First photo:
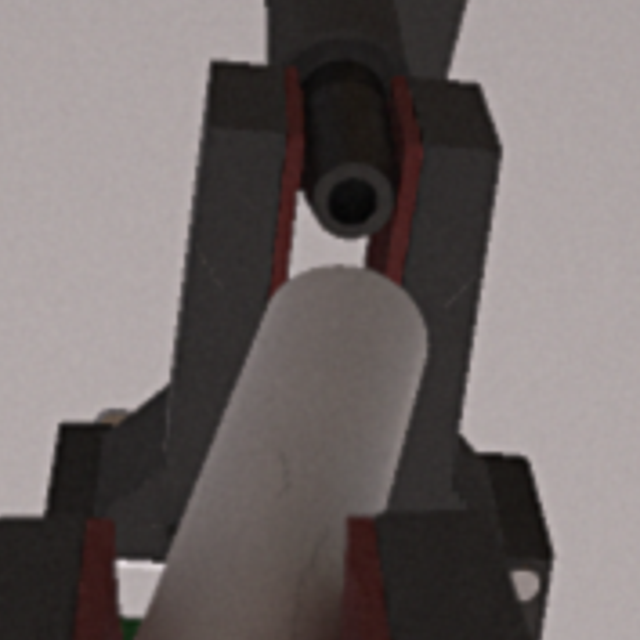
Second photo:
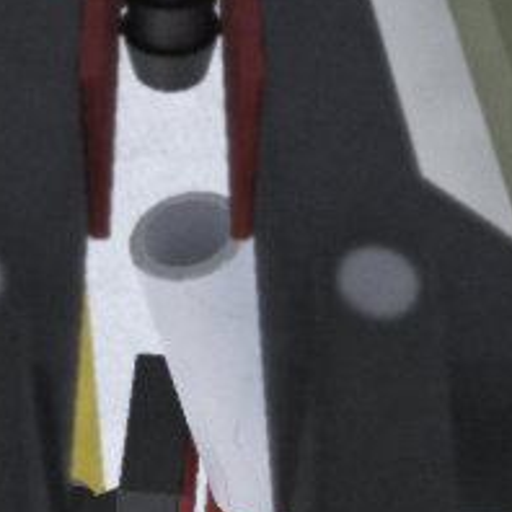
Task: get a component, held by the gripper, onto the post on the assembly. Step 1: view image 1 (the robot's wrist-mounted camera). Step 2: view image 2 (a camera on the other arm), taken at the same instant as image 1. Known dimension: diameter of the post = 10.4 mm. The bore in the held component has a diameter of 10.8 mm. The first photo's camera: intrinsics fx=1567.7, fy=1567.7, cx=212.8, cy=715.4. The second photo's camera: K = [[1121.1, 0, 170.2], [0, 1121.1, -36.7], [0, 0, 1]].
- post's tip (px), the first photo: (352, 202)
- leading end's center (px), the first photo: (345, 336)
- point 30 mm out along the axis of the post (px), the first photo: (370, 356)
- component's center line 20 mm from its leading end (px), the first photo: (297, 478)
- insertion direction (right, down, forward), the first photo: [0.01, -0.68, 0.73]
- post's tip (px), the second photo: (170, 66)
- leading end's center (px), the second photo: (187, 232)
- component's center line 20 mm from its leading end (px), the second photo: (221, 343)
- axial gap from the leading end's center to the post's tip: 26.4 mm
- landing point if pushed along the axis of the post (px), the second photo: (189, 68)
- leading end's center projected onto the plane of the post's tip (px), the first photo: (332, 203)

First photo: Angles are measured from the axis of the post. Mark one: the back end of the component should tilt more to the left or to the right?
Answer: right

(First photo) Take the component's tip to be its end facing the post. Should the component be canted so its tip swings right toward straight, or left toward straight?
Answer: Left

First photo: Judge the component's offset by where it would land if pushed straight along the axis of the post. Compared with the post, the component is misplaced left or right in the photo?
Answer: Left

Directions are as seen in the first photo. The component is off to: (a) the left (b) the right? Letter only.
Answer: a

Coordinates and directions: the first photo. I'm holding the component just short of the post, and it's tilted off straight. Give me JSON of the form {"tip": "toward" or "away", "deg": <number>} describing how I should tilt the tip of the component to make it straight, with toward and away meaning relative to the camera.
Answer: {"tip": "away", "deg": 3}

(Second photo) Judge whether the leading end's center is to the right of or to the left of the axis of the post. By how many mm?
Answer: right, 2.0 mm

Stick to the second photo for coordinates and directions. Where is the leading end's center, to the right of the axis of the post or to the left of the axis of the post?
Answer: right
